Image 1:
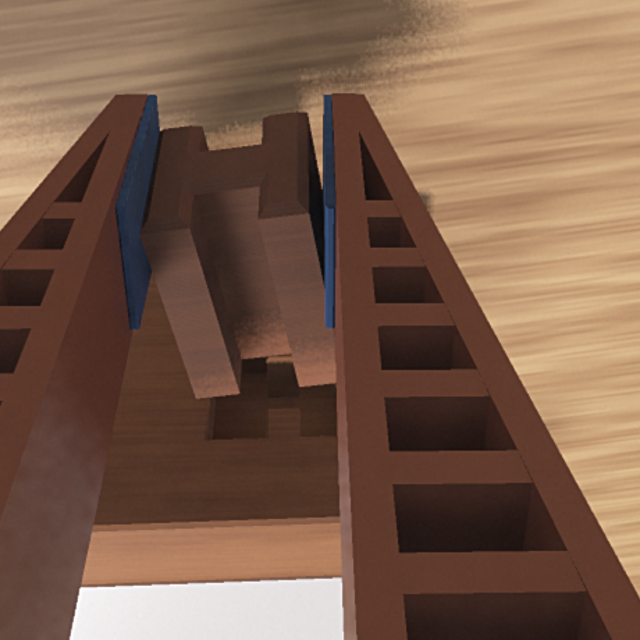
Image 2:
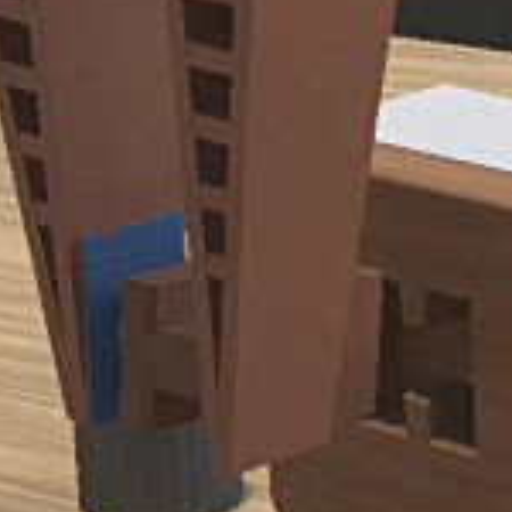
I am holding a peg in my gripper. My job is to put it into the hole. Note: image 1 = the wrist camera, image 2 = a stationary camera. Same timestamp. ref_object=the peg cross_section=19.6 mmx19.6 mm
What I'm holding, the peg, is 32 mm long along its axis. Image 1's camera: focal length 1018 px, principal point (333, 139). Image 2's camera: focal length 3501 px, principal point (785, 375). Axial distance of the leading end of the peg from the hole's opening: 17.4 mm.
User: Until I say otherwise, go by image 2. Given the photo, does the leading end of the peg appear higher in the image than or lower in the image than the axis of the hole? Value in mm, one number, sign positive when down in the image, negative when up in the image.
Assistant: -9
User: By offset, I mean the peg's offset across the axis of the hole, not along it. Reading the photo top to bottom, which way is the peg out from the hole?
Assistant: Toward the top
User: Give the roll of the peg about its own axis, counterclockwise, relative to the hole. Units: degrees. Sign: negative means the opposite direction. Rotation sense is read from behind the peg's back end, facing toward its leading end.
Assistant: -2
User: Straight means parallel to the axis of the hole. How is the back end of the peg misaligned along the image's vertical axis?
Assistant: Tilted up
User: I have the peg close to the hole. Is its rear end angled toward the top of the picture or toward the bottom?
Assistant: Top
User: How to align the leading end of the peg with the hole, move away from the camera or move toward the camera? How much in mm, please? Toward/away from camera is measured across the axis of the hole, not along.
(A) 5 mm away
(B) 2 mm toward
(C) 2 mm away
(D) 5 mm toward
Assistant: A
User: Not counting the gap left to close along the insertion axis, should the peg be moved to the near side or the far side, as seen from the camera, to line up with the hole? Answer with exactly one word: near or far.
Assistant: far
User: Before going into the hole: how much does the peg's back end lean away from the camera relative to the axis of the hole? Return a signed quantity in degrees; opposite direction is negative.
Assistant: -11
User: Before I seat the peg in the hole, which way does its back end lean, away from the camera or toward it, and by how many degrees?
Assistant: Toward the camera, by 11 degrees.
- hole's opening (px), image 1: (282, 381)
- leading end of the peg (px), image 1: (272, 339)
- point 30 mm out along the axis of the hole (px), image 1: (279, 224)
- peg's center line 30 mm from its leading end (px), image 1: (229, 174)
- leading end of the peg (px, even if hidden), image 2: (326, 327)
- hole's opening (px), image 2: (414, 363)
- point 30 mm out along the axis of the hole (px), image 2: (256, 419)
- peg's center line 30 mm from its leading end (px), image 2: (183, 364)
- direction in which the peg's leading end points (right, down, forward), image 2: [0.50, -0.17, 0.85]
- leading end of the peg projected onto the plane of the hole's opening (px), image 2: (417, 296)
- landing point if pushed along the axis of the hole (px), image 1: (275, 430)
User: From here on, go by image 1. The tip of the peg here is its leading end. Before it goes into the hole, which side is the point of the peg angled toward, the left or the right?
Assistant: It's angled toward the right.
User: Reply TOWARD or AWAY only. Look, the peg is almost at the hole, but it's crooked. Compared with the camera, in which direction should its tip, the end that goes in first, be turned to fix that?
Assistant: TOWARD
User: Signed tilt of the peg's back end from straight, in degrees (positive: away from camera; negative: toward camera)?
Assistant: -7°
